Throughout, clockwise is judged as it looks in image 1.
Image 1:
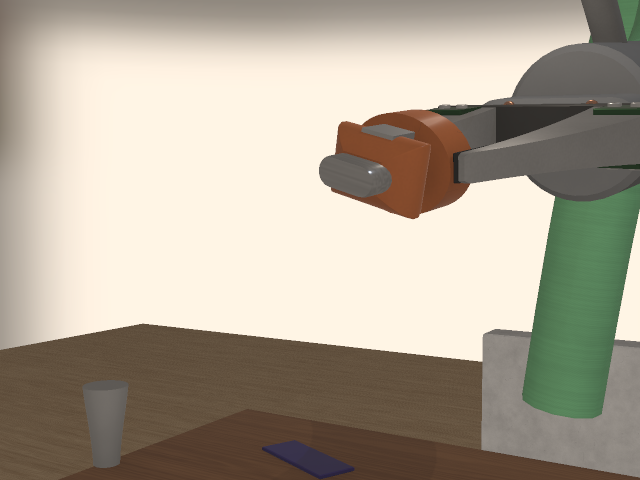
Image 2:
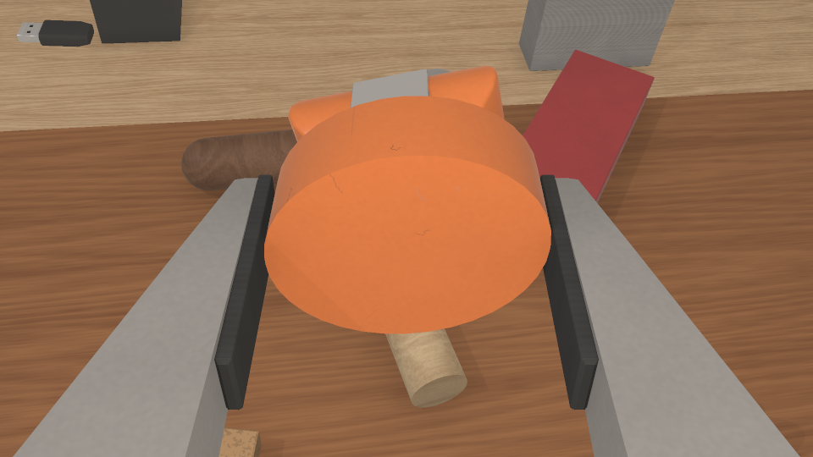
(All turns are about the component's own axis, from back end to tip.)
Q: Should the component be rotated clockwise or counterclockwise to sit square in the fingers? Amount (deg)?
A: counterclockwise, 12 degrees
